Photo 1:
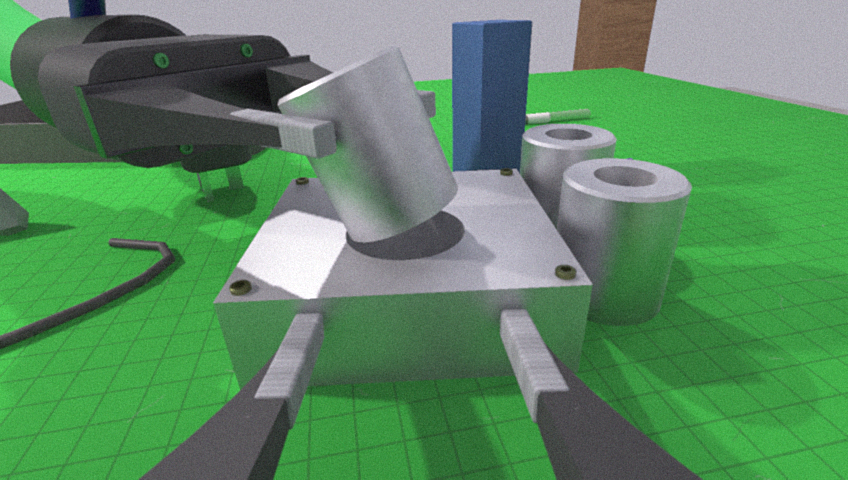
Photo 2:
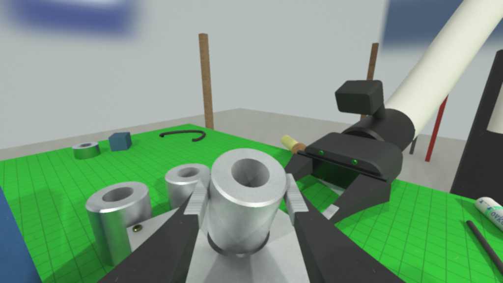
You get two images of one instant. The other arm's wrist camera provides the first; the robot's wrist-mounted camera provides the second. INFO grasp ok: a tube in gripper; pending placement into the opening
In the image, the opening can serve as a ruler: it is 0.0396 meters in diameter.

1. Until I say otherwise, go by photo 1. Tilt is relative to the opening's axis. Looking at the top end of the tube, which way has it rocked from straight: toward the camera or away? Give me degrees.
Away from the camera, 5°
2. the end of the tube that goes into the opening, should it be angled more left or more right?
left
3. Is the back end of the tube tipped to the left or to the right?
left
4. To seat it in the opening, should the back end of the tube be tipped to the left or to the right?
right
